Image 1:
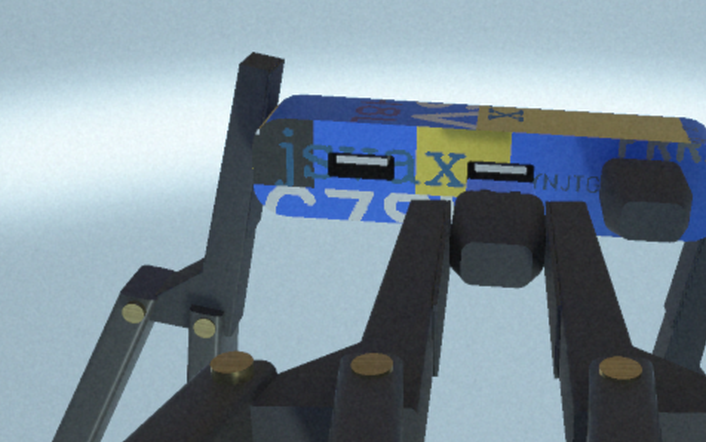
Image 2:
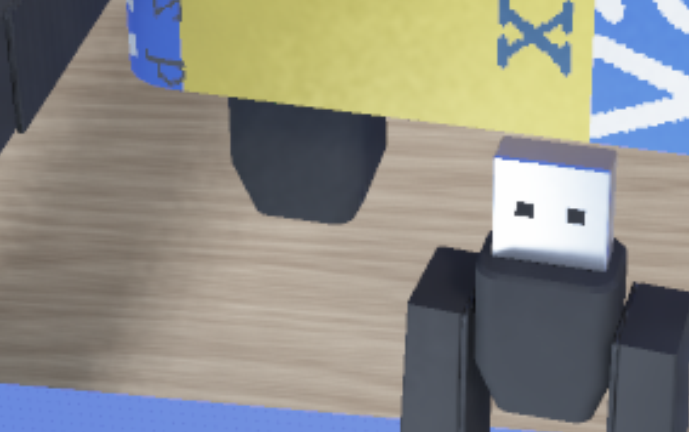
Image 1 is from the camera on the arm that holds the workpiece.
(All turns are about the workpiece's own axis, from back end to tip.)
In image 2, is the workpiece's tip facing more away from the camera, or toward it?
toward

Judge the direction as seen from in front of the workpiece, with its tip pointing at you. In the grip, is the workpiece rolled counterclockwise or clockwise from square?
counterclockwise

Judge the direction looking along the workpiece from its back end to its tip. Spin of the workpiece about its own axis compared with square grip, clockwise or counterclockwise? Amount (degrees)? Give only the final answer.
clockwise, 2.7°
